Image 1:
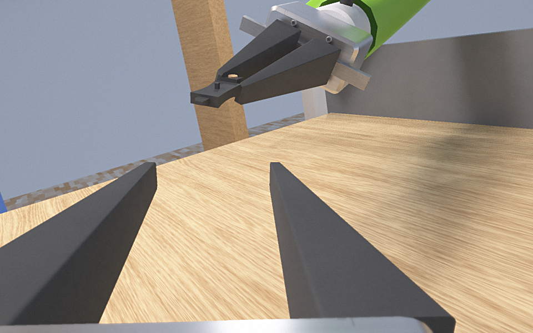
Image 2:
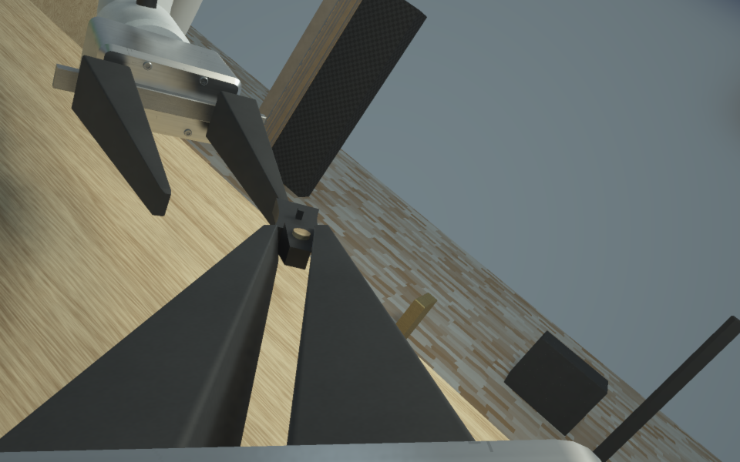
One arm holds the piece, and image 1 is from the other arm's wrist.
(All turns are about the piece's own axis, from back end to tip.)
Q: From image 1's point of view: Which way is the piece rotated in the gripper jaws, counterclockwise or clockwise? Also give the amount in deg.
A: counterclockwise, 16.7°

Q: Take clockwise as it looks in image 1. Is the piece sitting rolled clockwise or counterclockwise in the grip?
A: counterclockwise
